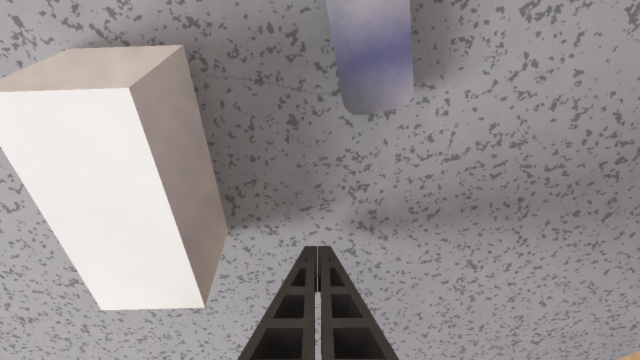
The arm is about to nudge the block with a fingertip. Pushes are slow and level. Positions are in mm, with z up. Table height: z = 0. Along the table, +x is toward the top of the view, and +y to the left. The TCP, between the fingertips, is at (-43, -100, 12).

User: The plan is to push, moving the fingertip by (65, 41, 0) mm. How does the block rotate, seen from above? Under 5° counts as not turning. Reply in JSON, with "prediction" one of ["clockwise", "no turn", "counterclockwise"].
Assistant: {"prediction": "counterclockwise"}

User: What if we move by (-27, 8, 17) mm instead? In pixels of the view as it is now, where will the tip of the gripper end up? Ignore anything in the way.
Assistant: (297, 337)

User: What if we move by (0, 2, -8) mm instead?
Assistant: (312, 238)
